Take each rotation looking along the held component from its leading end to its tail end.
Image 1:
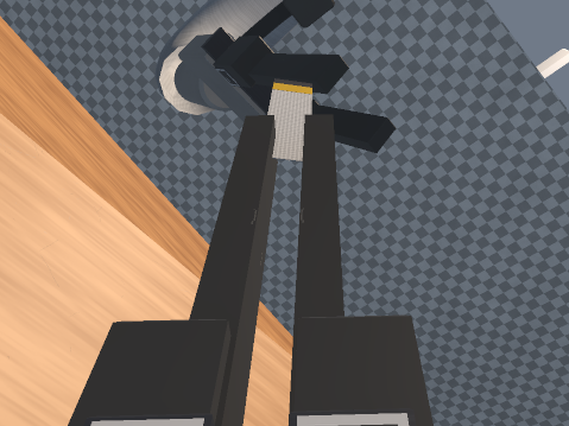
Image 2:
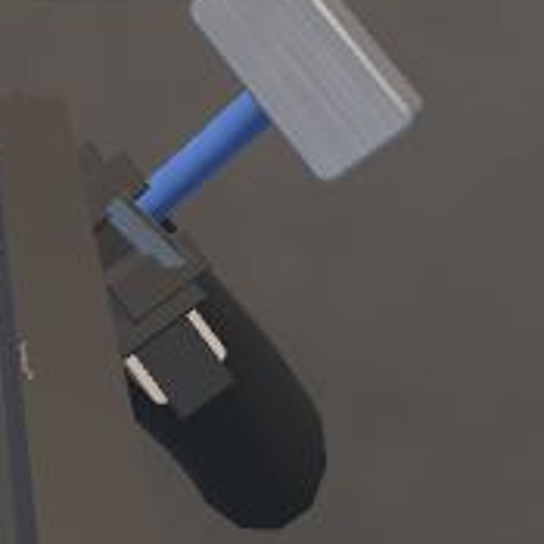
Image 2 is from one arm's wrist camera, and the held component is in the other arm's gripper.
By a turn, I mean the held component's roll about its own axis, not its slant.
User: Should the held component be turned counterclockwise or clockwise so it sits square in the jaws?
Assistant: clockwise
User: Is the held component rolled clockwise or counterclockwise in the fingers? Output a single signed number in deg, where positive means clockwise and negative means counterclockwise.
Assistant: -9
